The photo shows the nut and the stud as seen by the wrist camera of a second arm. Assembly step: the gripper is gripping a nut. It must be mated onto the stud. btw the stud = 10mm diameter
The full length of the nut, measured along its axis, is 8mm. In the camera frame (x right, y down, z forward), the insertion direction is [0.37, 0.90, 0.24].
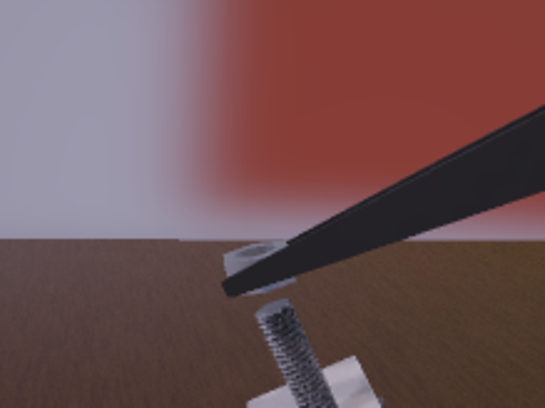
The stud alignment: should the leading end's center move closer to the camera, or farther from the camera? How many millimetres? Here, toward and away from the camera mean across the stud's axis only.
Unclear from this view: probably between 7.0 mm closer and 4.0 mm farther. I'd look again from closer, or from another side.

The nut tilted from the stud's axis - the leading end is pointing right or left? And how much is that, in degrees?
11° left

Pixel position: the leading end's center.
(262, 284)

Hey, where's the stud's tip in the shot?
(272, 306)

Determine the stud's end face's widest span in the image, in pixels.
38

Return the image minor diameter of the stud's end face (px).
10

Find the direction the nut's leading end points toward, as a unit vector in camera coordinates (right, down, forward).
[0.18, 0.95, 0.24]

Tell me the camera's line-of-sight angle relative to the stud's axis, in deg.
75

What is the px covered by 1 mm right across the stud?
4.0

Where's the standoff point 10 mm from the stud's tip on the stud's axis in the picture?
(256, 270)

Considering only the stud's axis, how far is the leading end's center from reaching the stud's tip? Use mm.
6.3 mm

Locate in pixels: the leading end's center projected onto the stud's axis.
(262, 284)

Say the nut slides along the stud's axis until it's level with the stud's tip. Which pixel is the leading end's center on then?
(272, 306)

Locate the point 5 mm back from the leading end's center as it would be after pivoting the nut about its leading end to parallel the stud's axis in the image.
(254, 266)
